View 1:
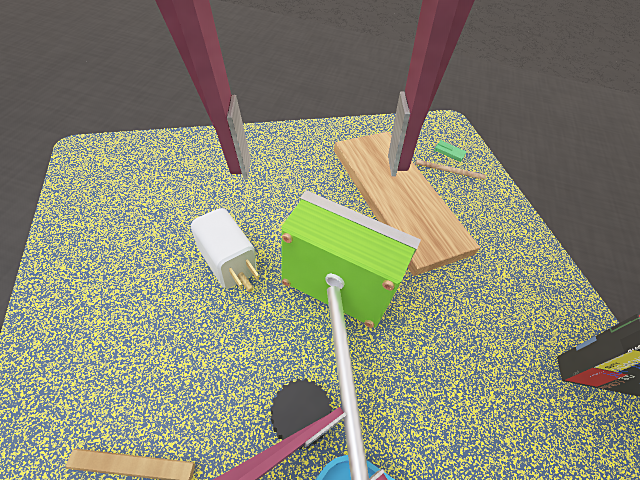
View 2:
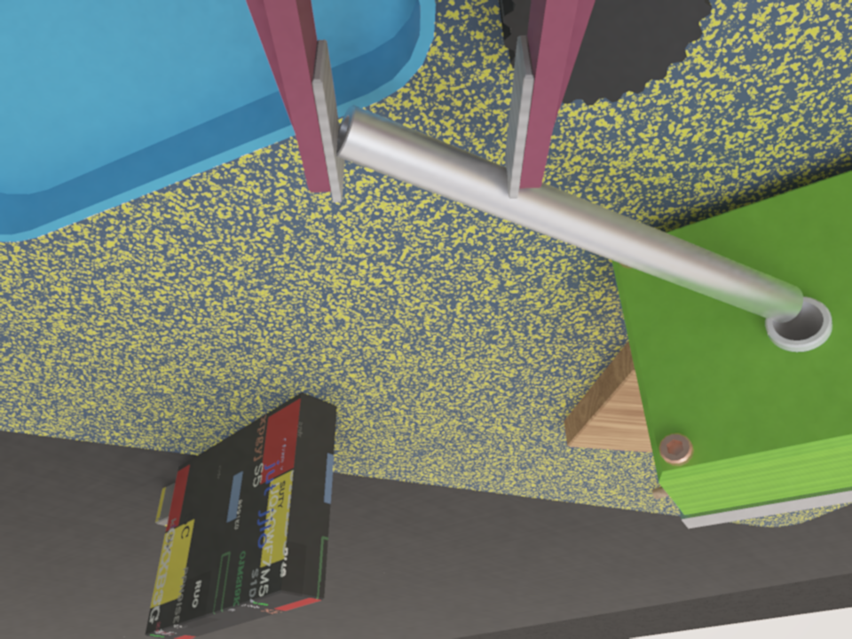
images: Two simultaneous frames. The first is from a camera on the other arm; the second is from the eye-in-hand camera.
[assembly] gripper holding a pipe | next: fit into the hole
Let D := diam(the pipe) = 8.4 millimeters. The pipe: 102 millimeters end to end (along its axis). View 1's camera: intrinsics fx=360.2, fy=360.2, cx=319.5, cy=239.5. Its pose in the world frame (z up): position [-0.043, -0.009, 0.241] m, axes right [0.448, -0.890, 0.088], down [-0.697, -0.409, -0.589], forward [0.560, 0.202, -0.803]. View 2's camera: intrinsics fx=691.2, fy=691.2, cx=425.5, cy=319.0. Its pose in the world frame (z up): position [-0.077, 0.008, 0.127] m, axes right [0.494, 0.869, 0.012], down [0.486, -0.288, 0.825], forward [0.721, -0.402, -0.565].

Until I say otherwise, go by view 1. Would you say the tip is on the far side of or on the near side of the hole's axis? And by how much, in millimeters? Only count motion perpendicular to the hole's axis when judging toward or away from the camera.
far side, 3 mm

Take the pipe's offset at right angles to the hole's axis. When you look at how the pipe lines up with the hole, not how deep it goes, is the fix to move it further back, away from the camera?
No

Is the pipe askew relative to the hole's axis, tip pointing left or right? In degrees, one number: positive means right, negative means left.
-32.5

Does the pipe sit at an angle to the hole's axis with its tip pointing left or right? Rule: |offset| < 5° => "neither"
left

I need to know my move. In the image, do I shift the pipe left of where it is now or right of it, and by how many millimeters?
Left of it, 2 mm

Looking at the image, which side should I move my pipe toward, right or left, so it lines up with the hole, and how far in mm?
Left, 2 mm
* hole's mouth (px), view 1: (333, 282)
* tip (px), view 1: (333, 289)
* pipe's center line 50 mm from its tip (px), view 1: (344, 370)
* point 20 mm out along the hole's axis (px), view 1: (319, 308)
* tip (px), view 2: (785, 303)
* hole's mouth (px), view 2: (797, 320)
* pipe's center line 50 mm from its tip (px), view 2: (601, 231)
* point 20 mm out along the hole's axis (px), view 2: (786, 270)
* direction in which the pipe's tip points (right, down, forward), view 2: [0.89, 0.26, 0.38]
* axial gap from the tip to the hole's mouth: 2 mm
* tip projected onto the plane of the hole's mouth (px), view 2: (786, 309)
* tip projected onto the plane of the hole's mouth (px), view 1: (334, 286)
